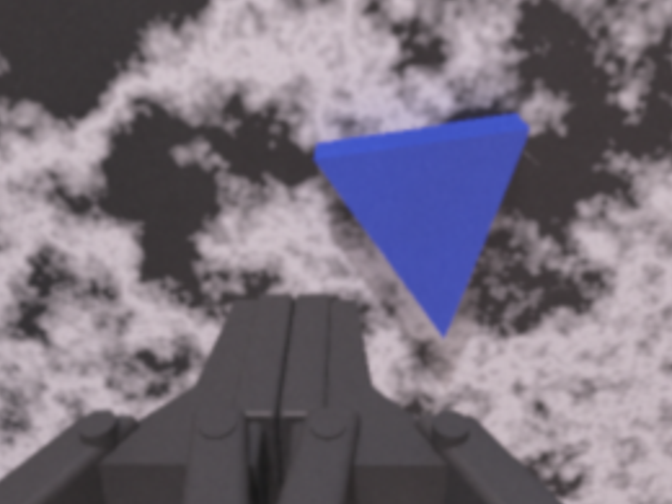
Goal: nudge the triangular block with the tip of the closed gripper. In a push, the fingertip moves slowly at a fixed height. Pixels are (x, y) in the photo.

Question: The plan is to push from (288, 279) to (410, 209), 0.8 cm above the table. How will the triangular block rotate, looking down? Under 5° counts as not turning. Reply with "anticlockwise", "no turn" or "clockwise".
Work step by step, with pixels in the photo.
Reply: In the photo, it goes mostly right.
The center of mass is at (426, 204).
The push's line passes through the center of mass.
Pushing right, through the center of mass, slides it with almost no turn.
Answer: no turn
